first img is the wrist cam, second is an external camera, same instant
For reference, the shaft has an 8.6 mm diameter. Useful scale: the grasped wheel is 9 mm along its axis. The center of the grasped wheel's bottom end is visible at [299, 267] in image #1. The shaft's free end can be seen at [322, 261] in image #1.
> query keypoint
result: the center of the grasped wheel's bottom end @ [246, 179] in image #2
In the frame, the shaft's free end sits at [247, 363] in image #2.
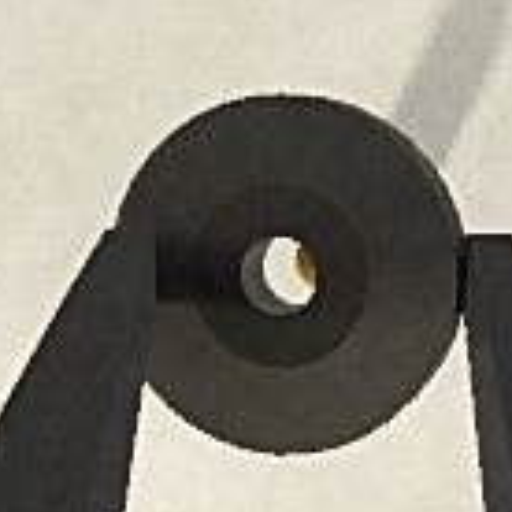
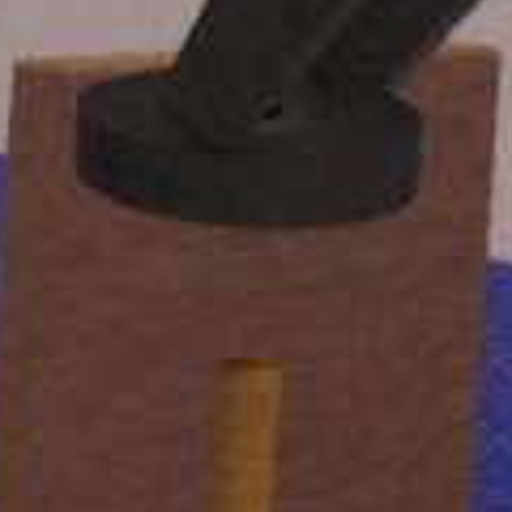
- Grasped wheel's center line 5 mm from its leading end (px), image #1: [288, 271]
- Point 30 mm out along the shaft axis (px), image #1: [292, 289]
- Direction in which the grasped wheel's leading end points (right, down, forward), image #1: [0.21, -0.04, 0.98]
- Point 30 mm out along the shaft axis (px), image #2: [265, 129]
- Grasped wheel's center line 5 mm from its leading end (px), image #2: [247, 141]
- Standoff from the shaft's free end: 23.3 mm
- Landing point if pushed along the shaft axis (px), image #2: [232, 361]
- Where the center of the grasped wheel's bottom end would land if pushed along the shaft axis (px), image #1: [321, 248]
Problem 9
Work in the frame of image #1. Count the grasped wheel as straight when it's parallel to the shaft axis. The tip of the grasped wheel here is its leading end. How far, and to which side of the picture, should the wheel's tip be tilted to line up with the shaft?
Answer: 8.1° to the left
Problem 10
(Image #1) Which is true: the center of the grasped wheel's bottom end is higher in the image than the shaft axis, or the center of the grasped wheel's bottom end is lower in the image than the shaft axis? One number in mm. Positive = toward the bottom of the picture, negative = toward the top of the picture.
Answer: -2.0
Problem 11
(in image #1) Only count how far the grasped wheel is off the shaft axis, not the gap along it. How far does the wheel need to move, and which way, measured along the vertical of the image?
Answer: 2.0 mm toward the bottom
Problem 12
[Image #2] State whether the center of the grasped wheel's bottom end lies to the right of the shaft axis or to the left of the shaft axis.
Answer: Left
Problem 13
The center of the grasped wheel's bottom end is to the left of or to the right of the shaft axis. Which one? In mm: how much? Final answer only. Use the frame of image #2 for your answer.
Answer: 1.9 mm left
